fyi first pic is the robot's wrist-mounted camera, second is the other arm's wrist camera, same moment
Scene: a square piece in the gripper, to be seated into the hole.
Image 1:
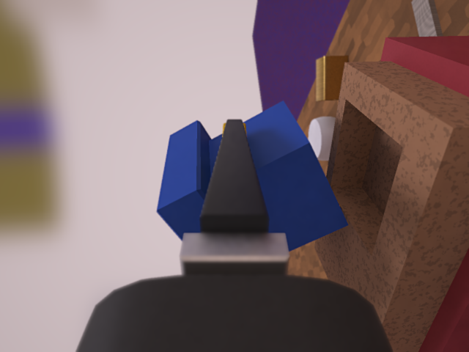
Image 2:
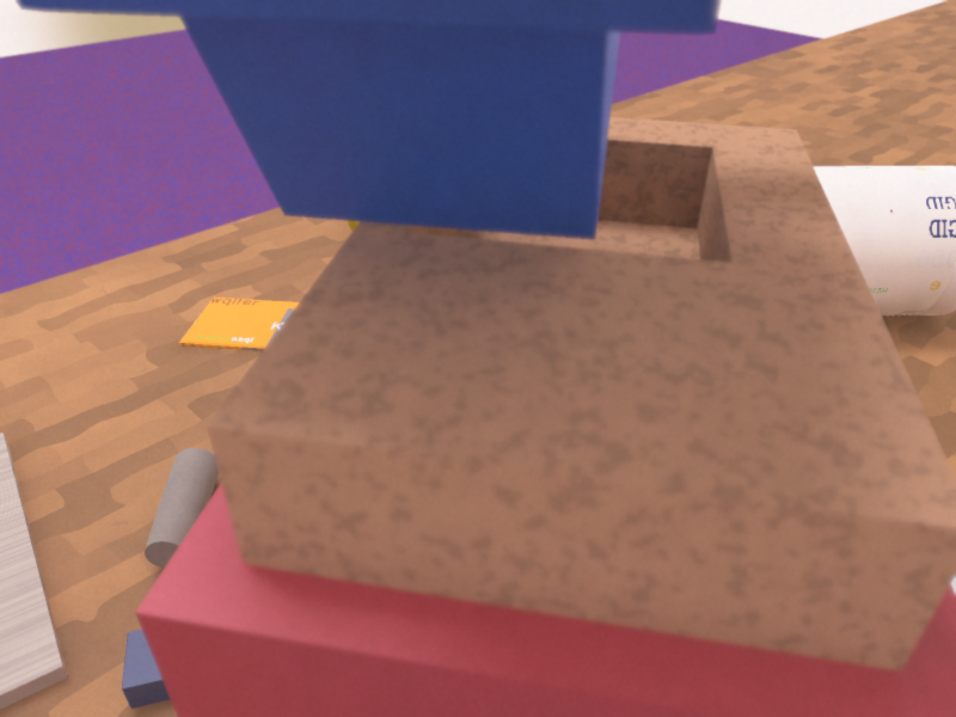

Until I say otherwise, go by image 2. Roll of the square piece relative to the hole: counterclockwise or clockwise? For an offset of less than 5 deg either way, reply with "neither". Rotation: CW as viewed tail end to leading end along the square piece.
neither
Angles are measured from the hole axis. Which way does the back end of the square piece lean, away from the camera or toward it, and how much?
Toward the camera, 28 degrees.
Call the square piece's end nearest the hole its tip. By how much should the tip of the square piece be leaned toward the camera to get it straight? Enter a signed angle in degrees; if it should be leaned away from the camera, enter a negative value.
28°
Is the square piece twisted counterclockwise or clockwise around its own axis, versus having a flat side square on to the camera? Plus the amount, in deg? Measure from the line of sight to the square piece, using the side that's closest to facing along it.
17 deg clockwise
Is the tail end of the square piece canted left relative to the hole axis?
Yes
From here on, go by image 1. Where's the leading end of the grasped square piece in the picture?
[314, 159]
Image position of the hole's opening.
[358, 173]
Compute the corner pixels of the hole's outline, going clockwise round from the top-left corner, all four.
[345, 99], [403, 147], [371, 256], [329, 189]
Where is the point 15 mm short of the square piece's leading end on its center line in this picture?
[279, 176]
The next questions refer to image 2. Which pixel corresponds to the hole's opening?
[576, 184]
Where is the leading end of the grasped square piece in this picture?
[462, 108]
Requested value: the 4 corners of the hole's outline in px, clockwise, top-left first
[467, 129], [712, 147], [732, 262], [403, 231]
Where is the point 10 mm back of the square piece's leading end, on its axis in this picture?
[452, 47]
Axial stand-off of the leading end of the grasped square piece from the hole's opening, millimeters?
10.4 mm
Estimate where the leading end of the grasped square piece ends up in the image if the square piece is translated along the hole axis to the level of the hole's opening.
[463, 182]
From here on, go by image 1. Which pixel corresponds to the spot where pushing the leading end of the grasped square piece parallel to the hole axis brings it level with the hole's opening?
[339, 158]
